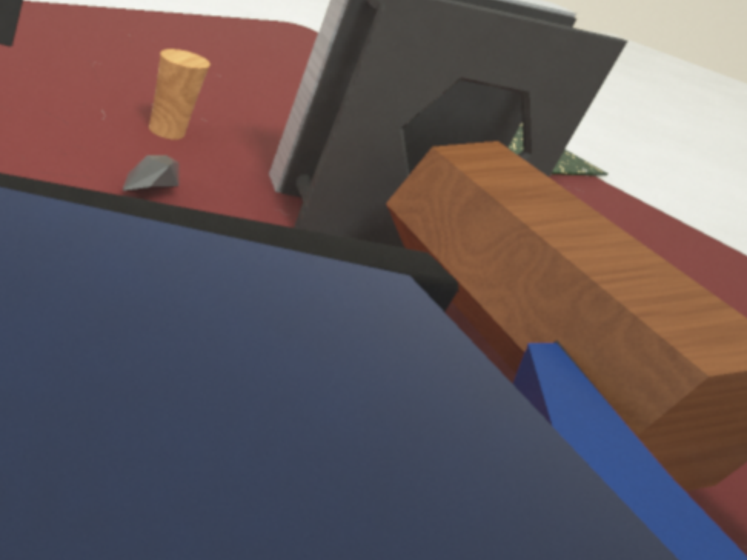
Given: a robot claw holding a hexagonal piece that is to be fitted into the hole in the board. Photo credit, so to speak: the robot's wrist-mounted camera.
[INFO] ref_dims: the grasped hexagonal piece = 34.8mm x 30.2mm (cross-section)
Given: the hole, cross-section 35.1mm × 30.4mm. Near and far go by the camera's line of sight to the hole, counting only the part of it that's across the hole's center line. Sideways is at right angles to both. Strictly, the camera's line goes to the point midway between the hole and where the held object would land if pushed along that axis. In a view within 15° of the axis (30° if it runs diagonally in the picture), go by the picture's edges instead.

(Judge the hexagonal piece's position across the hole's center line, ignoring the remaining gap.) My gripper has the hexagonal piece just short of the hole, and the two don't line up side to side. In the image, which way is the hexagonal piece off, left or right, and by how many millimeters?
Left, 12.0 mm
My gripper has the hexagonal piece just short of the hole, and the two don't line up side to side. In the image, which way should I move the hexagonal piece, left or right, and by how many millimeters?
Right, 12.0 mm
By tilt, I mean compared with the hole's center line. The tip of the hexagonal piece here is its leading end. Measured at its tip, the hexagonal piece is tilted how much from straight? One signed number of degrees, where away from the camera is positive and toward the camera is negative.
-9°
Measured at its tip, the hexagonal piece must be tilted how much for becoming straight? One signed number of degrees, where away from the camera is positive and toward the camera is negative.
+9°
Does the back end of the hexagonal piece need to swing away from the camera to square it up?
No
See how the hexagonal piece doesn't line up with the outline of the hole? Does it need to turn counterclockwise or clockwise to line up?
clockwise
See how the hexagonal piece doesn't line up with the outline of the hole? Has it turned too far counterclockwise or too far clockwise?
counterclockwise
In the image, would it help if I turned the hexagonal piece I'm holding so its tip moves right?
Yes
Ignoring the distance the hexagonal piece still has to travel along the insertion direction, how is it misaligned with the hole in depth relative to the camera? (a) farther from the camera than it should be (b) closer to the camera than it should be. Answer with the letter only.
a
